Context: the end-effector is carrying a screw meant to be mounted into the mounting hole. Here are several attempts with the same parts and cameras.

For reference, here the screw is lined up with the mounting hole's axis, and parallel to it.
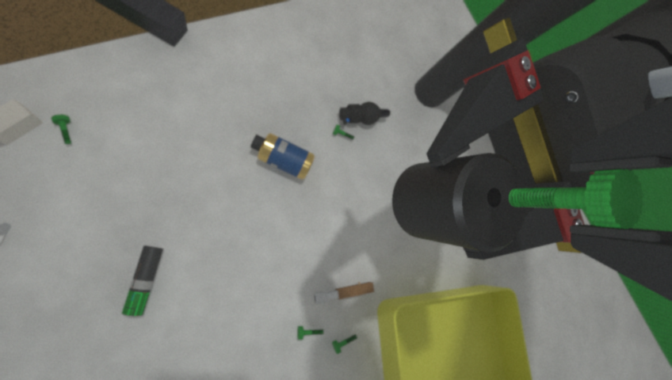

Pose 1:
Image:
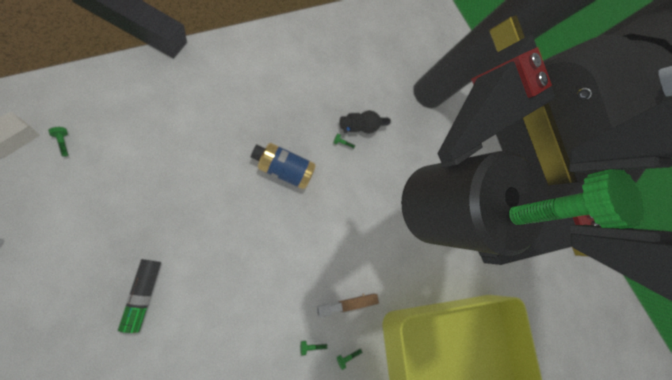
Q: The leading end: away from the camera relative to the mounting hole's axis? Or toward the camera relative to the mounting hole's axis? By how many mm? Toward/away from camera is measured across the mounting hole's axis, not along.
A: 0.3 mm toward
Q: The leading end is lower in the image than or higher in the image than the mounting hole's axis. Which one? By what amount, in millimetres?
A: 6.0 mm lower

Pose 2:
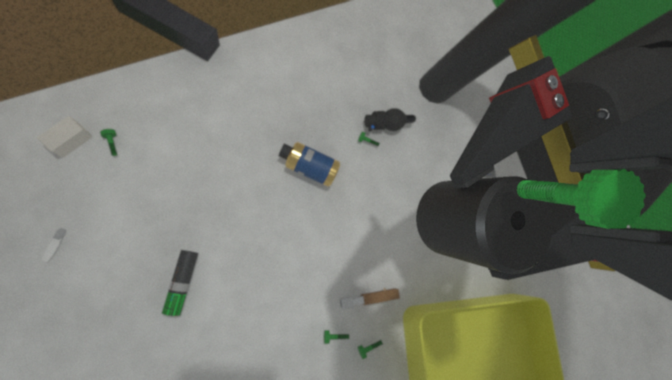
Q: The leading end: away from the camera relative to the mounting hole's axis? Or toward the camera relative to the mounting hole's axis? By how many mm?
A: 5.0 mm toward
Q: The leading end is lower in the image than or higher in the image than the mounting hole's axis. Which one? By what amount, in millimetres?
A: 10.7 mm higher

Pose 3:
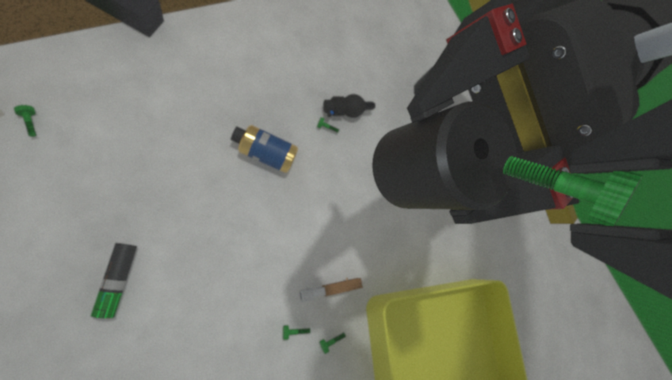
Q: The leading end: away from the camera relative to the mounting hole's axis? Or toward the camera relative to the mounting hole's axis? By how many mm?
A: 5.0 mm away
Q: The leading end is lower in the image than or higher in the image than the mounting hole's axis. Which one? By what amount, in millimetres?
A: 6.2 mm lower

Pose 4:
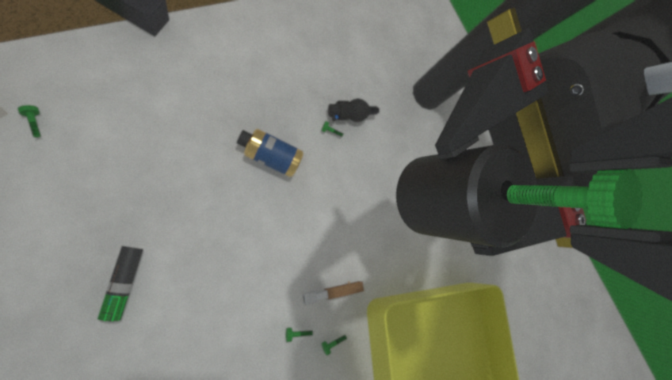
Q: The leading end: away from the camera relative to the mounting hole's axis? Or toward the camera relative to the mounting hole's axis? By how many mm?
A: 1.3 mm toward
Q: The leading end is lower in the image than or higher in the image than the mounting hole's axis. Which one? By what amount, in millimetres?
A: 1.3 mm lower

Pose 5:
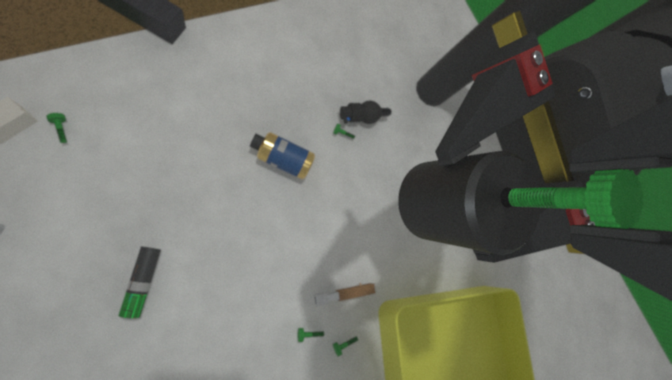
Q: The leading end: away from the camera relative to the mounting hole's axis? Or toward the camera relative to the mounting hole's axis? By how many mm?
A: 0.2 mm away
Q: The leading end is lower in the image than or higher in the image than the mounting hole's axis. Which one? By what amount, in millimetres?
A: 0.1 mm higher

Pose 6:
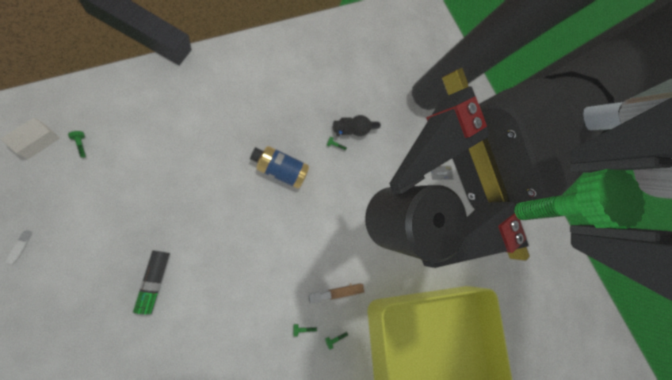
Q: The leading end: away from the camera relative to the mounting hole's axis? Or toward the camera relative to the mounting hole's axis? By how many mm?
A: 0.8 mm toward
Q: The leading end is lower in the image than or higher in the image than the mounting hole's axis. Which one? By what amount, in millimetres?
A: 5.6 mm higher

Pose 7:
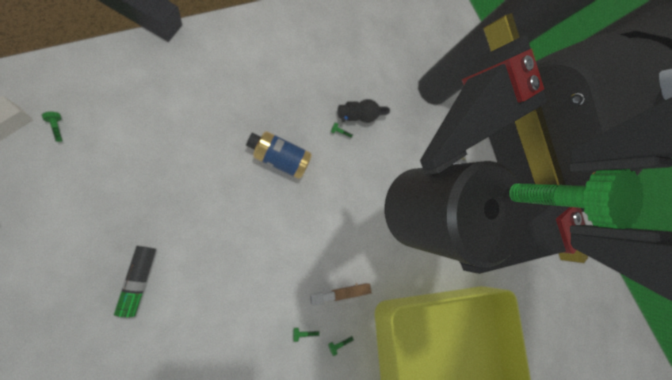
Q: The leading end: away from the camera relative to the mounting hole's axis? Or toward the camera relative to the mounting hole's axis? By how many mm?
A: 7.5 mm away
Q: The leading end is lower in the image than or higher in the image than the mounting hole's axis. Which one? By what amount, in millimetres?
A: 5.6 mm higher
